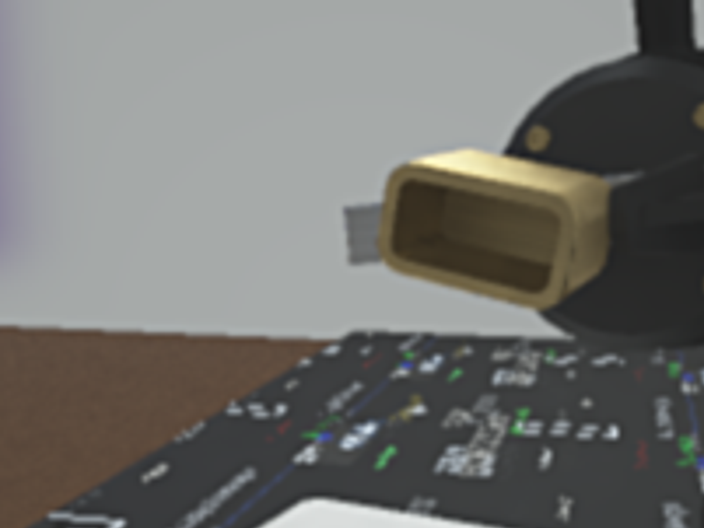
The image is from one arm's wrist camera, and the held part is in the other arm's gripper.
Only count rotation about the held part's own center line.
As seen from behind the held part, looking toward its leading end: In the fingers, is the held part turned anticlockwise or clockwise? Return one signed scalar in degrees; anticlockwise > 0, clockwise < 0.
18
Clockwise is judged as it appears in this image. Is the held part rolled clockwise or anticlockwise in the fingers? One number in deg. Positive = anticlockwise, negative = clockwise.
-18
